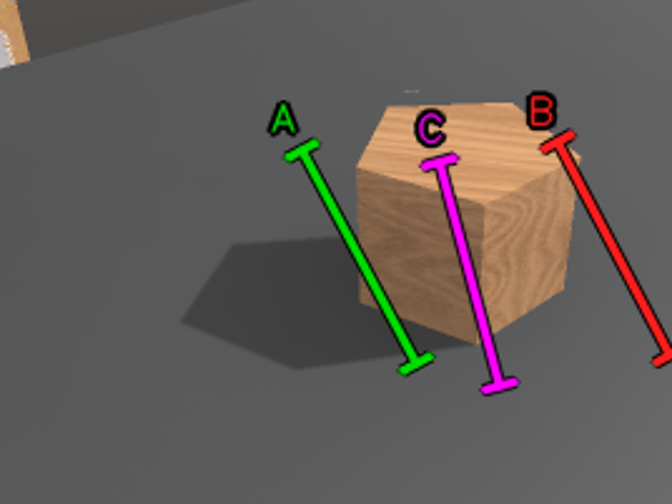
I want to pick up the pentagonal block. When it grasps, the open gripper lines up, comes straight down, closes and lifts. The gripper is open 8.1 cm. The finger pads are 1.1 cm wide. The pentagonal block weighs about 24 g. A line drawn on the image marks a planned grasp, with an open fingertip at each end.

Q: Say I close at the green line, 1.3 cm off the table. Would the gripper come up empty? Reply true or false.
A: true
